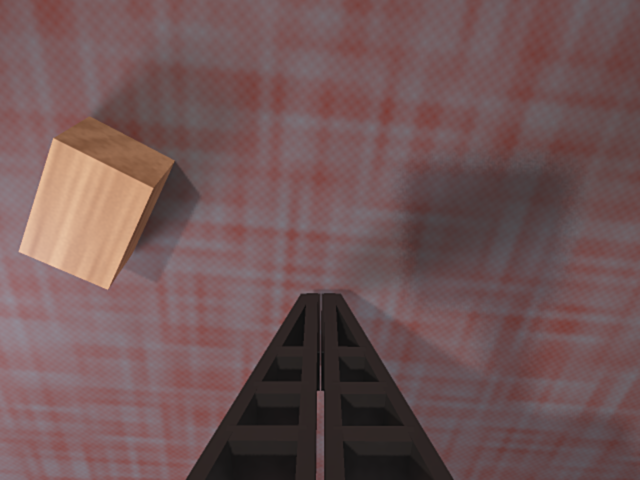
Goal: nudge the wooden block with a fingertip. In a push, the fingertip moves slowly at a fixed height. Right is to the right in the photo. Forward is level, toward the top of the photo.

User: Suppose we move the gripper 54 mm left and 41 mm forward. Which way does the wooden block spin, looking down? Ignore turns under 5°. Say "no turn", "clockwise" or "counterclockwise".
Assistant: counterclockwise
